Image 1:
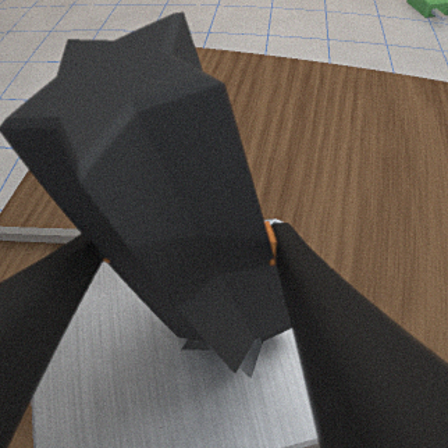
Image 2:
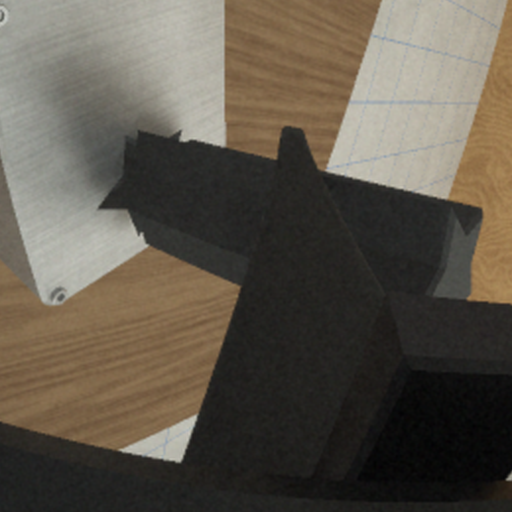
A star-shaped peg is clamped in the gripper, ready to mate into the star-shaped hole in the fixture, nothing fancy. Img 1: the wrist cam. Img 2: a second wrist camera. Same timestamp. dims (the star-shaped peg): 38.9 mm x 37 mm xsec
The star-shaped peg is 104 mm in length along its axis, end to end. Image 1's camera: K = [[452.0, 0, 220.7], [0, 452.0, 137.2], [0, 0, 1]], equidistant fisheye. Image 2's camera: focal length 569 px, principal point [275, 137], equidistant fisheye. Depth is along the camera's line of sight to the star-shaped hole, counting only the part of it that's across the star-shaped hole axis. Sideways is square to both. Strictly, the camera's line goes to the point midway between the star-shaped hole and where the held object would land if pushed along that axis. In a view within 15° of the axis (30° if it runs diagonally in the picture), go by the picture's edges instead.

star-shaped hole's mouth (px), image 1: [236, 320]
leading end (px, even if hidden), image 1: [234, 317]
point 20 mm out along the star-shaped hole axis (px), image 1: [235, 296]
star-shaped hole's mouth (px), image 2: [147, 180]
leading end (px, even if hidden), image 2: [154, 183]
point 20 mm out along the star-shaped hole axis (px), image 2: [188, 204]
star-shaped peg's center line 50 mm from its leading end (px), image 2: [271, 222]
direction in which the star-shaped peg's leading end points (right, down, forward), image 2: [-0.78, -0.16, 0.61]
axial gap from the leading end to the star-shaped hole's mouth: 0.004 m
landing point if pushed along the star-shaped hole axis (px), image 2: [147, 179]
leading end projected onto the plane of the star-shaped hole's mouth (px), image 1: [235, 321]
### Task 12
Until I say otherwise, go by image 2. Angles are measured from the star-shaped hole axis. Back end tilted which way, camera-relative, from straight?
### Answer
Toward the camera.
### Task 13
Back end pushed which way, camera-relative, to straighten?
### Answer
Away from the camera.
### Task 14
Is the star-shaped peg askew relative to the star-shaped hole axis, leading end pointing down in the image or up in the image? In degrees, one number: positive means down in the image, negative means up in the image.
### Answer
7
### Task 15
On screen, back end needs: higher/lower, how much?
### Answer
Lower, 7°
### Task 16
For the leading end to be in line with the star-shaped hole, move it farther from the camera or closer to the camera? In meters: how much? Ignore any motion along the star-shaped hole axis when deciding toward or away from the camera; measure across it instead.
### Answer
0.000 m
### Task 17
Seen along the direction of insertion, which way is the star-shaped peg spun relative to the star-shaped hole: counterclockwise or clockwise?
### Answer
It's spun clockwise.
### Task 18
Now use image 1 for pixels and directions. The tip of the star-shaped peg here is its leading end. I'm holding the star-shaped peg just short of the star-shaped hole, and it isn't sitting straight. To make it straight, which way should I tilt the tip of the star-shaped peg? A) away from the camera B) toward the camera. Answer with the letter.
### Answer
B
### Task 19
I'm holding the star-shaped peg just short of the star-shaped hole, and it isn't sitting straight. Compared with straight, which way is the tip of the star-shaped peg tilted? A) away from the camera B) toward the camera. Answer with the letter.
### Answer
A
